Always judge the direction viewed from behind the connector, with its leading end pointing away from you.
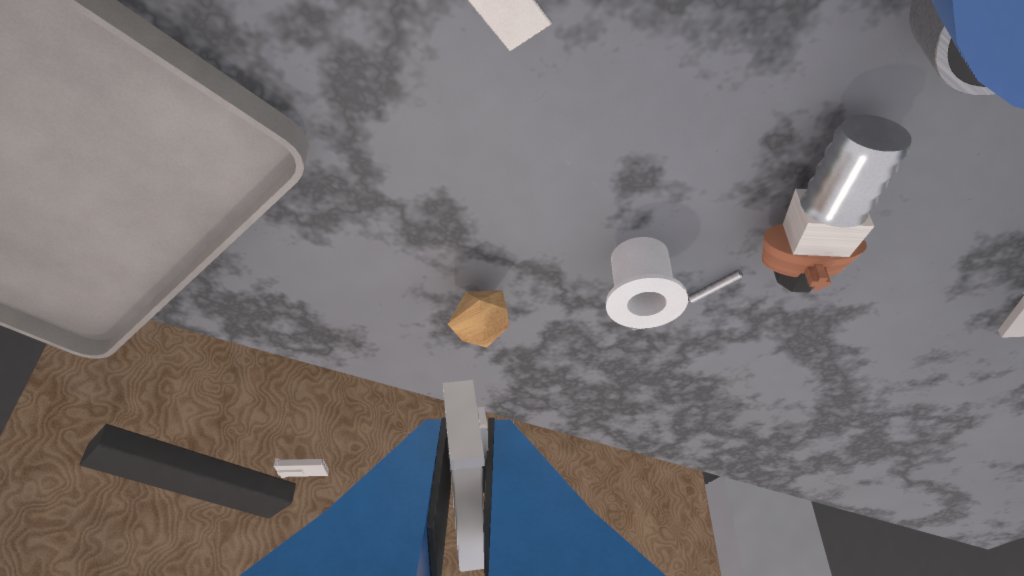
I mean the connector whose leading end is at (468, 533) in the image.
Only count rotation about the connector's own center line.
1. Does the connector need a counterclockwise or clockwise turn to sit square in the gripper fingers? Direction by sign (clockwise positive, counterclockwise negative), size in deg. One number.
8

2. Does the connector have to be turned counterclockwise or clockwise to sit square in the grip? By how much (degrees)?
clockwise, 8°
